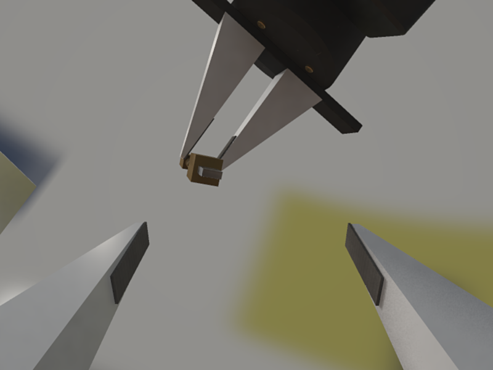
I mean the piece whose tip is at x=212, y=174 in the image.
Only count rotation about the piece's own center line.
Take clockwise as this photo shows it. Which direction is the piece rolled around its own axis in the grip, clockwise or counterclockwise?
Counterclockwise

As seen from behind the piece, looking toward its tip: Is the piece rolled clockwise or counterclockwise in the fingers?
Clockwise

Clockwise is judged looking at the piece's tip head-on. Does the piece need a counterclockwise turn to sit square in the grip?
No

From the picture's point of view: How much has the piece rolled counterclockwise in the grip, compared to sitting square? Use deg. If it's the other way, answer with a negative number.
25
